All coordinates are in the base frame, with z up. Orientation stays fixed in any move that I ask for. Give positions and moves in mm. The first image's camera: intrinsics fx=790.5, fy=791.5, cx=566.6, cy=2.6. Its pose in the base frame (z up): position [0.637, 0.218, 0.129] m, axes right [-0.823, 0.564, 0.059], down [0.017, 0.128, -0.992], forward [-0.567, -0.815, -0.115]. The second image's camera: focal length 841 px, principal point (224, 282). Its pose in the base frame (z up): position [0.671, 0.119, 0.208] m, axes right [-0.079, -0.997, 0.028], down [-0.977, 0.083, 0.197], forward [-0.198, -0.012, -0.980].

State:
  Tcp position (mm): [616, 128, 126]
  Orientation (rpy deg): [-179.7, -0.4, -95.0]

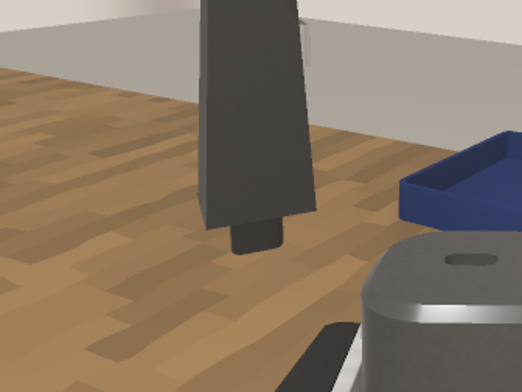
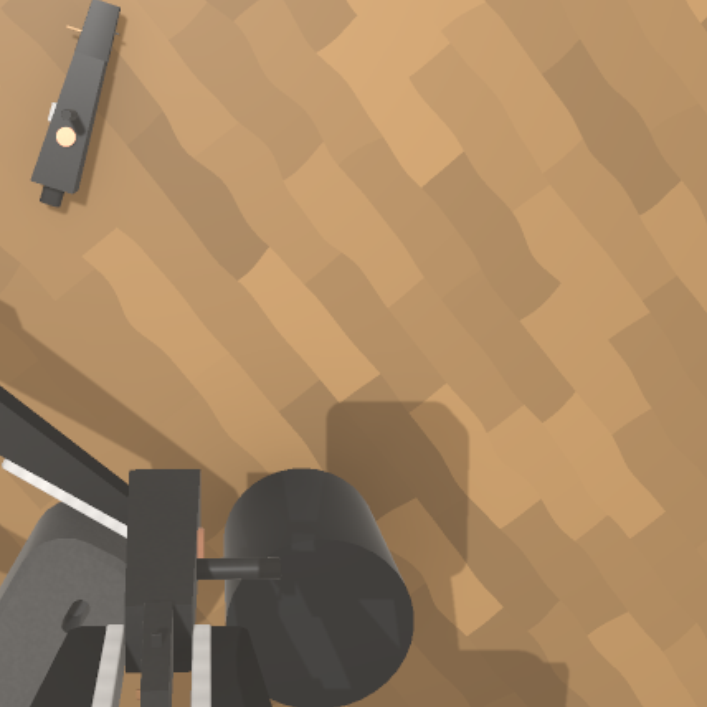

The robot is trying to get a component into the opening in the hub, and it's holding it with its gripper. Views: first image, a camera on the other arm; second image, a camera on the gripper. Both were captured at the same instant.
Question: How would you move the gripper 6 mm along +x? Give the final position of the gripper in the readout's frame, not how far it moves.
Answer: [622, 128, 126]

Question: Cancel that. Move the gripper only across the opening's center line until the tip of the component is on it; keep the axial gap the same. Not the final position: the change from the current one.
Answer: [-19, 16, 1]
